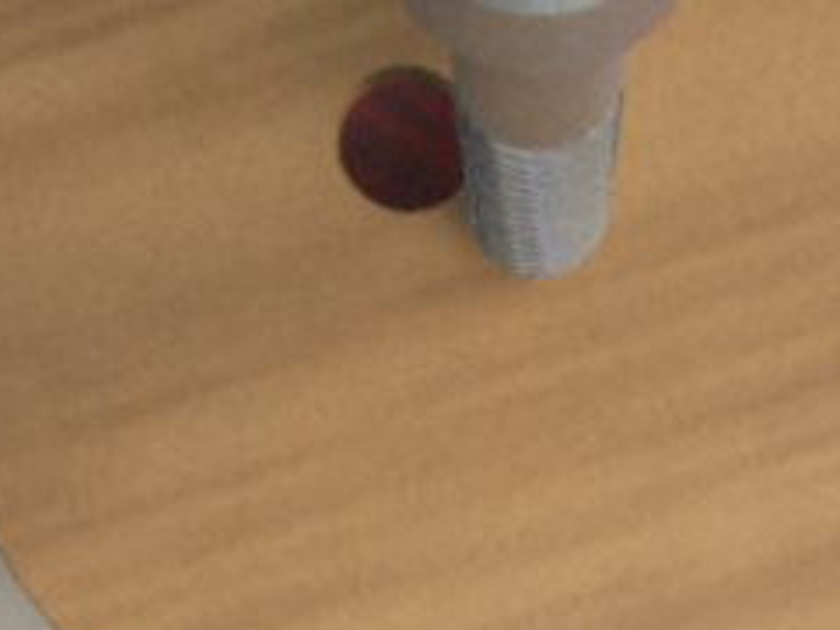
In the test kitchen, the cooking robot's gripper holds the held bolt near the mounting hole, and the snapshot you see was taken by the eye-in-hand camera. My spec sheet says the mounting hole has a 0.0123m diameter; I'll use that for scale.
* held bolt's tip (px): (539, 210)
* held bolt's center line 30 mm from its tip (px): (539, 48)
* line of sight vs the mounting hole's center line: 21.0°
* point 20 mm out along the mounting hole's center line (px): (399, 29)
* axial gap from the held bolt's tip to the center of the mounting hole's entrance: 2 mm
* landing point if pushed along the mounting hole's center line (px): (537, 219)
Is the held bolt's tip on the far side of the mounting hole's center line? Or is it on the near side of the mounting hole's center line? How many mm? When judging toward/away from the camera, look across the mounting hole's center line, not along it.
near side, 6 mm
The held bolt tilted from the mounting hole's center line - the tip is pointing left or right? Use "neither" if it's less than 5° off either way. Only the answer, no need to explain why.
neither
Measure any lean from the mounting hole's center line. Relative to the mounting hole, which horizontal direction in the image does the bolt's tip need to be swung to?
Left
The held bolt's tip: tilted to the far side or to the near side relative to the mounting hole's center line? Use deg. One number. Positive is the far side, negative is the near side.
0.0
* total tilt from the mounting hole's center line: 3.6°
